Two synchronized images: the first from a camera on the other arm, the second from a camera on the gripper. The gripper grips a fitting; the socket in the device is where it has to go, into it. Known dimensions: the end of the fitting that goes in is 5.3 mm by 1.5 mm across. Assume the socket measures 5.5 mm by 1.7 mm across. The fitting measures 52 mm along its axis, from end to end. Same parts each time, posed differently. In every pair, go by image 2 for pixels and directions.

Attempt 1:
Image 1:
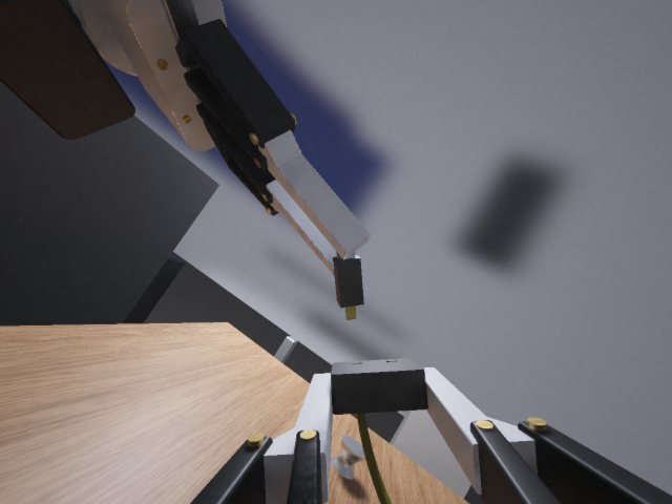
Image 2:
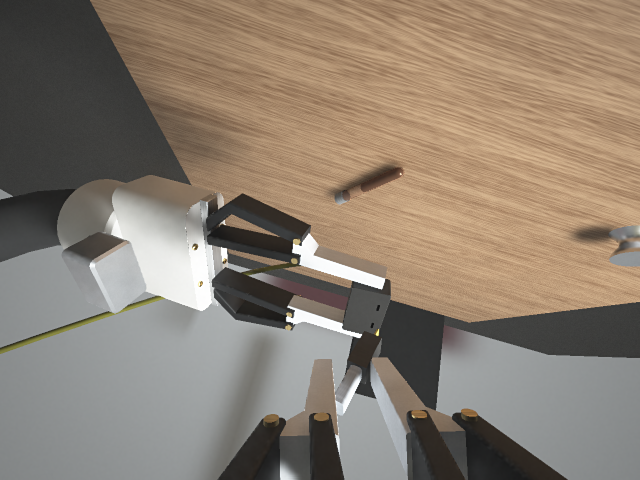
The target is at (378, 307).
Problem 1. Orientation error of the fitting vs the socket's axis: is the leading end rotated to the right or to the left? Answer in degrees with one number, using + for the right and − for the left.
18

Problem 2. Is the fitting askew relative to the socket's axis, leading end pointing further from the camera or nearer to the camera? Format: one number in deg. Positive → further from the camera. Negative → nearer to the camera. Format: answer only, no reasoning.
6

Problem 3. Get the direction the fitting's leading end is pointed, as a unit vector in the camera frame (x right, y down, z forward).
[0.49, -0.39, 0.78]

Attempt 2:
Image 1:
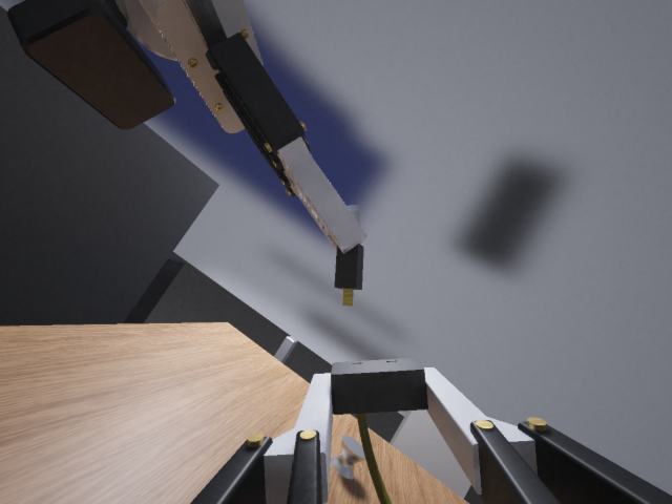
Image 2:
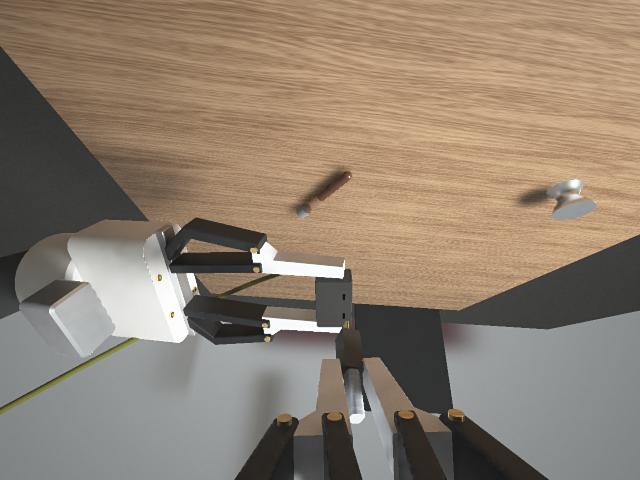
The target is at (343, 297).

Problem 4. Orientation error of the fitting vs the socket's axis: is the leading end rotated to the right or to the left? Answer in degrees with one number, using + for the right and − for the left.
-3

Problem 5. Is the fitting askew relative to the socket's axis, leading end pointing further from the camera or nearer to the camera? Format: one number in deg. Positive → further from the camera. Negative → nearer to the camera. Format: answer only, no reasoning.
-7

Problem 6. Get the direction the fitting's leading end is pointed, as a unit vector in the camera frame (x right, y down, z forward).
[-0.02, -0.56, 0.83]

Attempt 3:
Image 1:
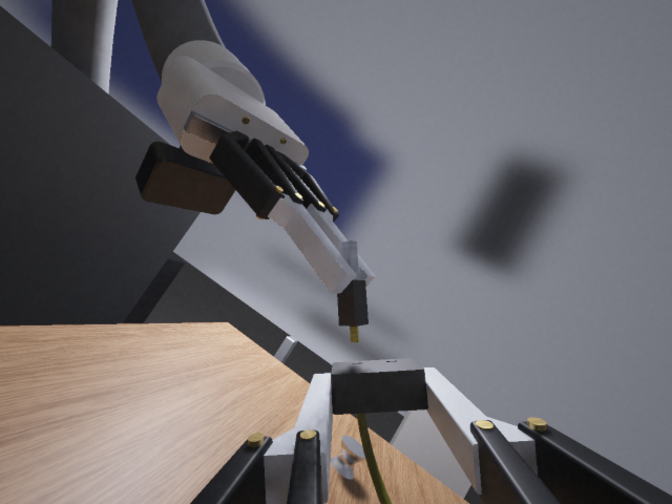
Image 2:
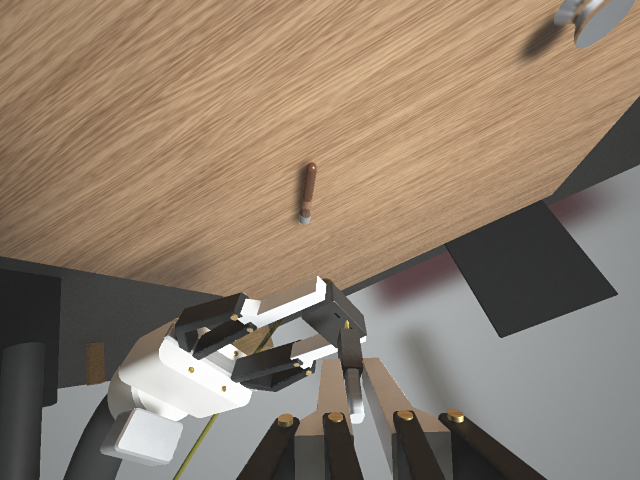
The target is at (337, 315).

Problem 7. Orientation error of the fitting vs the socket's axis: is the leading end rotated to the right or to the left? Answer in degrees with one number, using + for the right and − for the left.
0

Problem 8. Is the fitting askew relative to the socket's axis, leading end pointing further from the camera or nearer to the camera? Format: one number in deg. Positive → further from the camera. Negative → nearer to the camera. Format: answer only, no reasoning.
0

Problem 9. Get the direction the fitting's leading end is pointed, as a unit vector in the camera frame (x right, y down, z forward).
[-0.01, -0.56, 0.83]

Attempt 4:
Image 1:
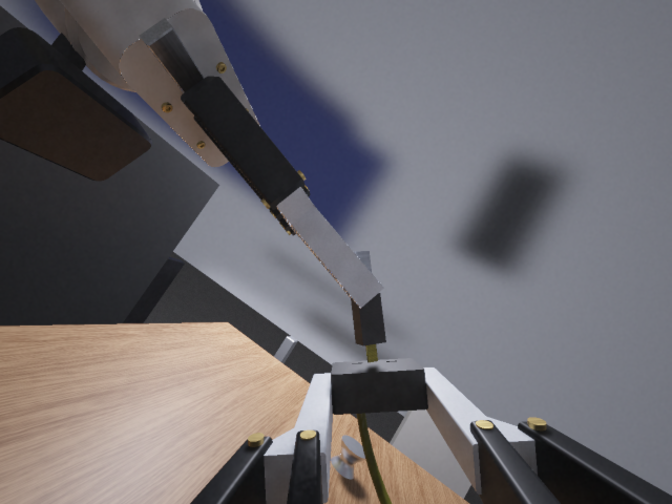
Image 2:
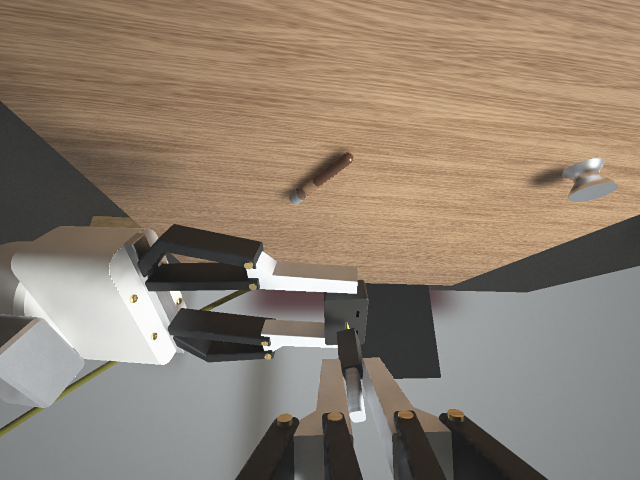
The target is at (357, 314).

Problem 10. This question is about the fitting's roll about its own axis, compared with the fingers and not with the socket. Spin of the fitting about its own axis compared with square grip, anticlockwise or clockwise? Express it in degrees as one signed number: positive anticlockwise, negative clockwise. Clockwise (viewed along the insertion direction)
18

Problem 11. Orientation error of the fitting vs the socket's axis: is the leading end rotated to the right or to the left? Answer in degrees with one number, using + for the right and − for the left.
0

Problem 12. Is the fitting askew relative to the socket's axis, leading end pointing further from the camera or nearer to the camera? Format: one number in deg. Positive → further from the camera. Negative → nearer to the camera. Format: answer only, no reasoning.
3

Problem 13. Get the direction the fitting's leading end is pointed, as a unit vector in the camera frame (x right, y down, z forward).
[-0.01, -0.52, 0.86]

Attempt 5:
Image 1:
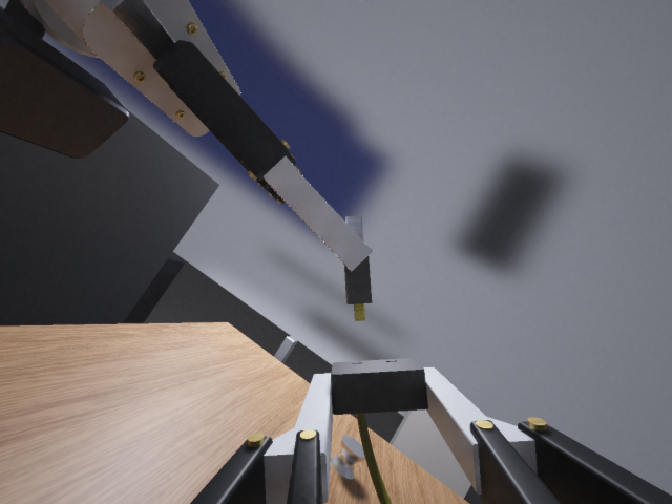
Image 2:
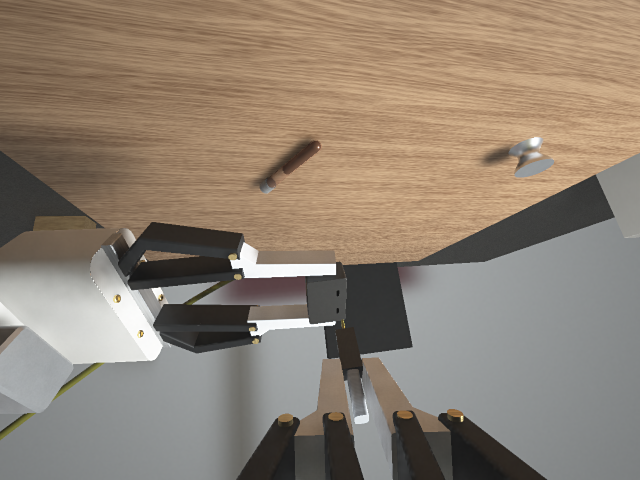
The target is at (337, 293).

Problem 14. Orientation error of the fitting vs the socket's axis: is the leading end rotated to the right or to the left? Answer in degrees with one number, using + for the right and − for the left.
2

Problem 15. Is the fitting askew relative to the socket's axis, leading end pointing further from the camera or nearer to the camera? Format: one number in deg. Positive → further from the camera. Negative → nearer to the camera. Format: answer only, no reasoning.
0

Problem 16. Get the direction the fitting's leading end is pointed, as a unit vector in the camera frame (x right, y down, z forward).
[-0.11, -0.59, 0.80]

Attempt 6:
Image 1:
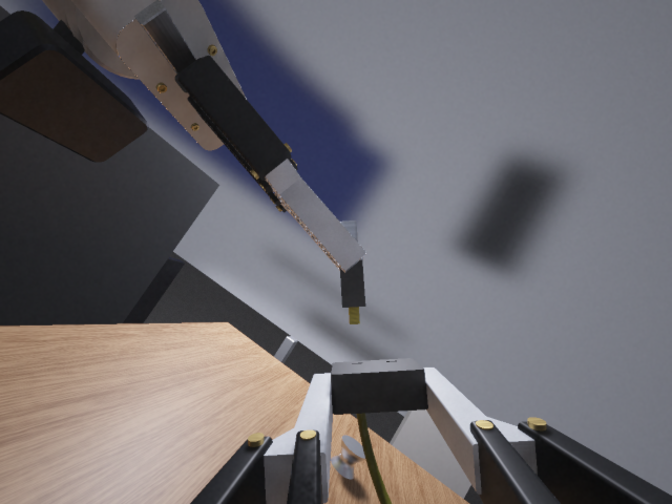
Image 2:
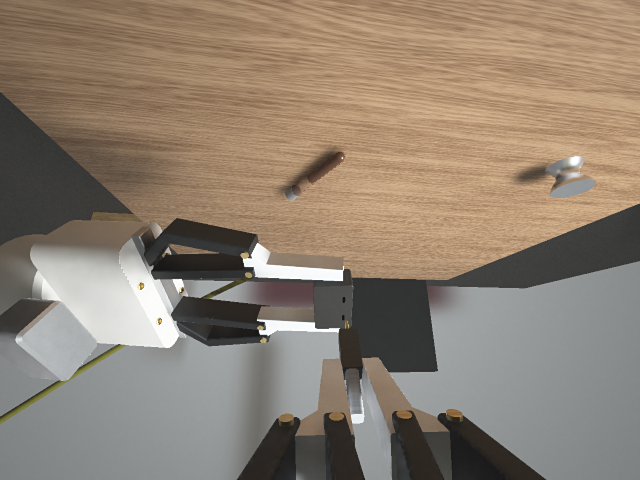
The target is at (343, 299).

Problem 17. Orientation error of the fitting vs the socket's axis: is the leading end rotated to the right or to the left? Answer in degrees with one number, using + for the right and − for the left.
0

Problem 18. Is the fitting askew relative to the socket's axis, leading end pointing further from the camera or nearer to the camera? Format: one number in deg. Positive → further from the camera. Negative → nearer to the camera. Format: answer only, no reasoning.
0

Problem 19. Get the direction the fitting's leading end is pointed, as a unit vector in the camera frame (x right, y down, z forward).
[-0.02, -0.56, 0.83]
